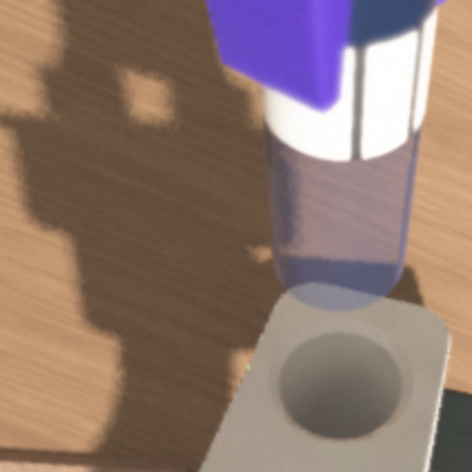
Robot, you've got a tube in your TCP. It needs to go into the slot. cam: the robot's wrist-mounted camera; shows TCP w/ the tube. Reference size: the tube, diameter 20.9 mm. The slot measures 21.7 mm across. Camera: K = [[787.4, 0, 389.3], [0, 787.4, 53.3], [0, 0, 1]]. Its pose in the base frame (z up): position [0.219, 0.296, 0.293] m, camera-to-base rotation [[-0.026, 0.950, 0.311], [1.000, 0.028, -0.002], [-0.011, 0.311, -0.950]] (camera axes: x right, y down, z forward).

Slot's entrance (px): [341, 375]
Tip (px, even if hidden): [339, 255]
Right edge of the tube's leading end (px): [398, 258]
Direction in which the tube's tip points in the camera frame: [-0.06, 0.75, 0.66]
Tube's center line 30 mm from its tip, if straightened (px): [350, 96]
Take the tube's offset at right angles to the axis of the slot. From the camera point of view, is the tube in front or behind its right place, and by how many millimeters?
Behind, 1.1 mm
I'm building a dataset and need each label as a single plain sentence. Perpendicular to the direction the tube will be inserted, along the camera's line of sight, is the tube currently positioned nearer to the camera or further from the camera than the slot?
It is positioned further from the camera.
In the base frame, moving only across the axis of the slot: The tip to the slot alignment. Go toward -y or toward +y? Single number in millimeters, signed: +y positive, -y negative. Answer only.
1.8
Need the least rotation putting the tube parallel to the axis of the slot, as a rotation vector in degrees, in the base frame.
[-1, -11, -1]
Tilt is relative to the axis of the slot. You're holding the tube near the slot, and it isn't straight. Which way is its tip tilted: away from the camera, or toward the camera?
away
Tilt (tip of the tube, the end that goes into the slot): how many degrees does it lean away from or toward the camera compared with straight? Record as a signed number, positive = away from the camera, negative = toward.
11°
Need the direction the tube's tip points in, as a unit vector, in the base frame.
[0.92, -0.04, -0.39]
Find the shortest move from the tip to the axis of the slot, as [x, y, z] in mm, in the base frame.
[0.3, 1.8, 1.0]
